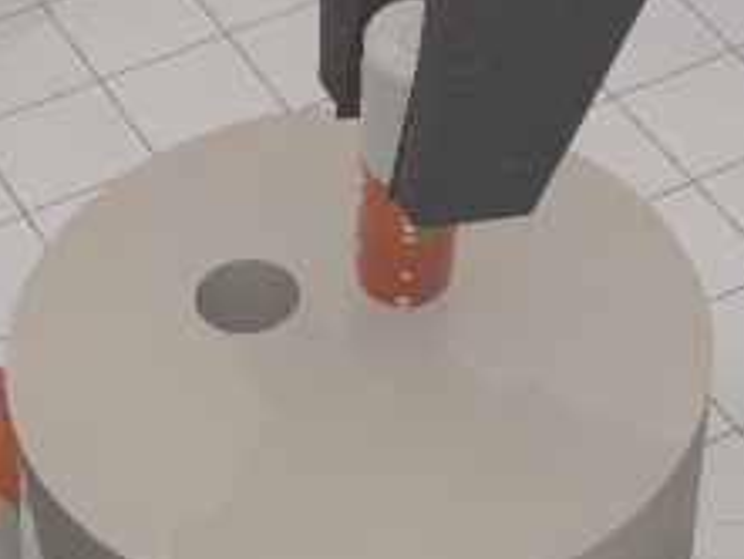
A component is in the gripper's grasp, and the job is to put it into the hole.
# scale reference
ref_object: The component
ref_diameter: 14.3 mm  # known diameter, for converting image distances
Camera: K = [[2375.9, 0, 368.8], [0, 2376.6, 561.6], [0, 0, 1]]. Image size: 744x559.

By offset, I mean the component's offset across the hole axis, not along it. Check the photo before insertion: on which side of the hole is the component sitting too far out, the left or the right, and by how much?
The right, 22.9 mm

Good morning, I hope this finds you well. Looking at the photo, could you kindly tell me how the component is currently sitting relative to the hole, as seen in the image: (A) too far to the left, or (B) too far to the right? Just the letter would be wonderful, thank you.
B

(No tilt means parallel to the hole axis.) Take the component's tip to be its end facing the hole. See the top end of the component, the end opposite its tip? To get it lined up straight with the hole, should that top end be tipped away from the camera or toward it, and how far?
Away from the camera, 12 degrees.
